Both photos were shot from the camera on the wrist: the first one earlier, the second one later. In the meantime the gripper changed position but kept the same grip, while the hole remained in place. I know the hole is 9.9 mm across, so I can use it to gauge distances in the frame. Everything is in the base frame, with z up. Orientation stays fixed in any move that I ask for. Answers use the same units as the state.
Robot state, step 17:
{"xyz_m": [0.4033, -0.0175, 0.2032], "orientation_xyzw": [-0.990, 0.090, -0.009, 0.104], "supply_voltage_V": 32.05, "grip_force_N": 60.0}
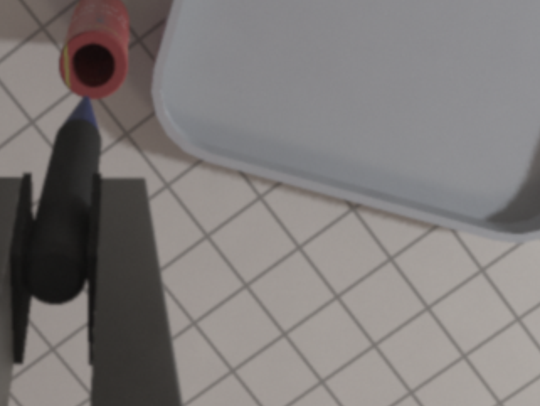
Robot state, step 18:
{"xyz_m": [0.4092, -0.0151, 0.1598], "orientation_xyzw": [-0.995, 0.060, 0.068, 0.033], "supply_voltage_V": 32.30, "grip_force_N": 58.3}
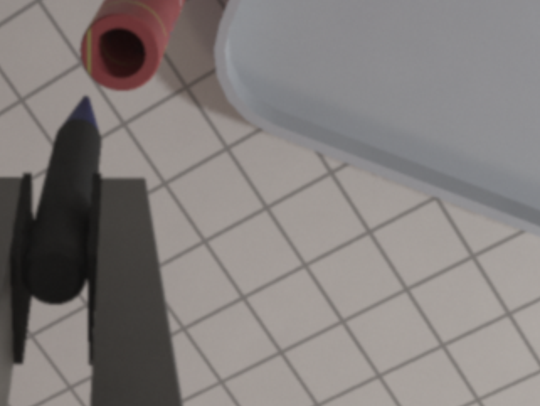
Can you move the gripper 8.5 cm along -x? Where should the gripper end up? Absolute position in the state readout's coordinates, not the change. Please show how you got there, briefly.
Now at [0.4092, -0.0151, 0.1598]
Move by [-0.0850, 0.0000, 0.0000]
x: 0.4092 - 0.0850 = 0.3242
y: -0.0151 + 0.0000 = -0.0151
z: 0.1598 + 0.0000 = 0.1598
So: [0.3242, -0.0151, 0.1598]
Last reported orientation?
[-0.995, 0.060, 0.068, 0.033]
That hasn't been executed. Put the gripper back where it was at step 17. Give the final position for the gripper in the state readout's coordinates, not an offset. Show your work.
Now at [0.4092, -0.0151, 0.1598]
Move by [-0.0059, -0.0024, 0.0434]
x: 0.4092 - 0.0059 = 0.4033
y: -0.0151 - 0.0024 = -0.0175
z: 0.1598 + 0.0434 = 0.2032
So: [0.4033, -0.0175, 0.2032]
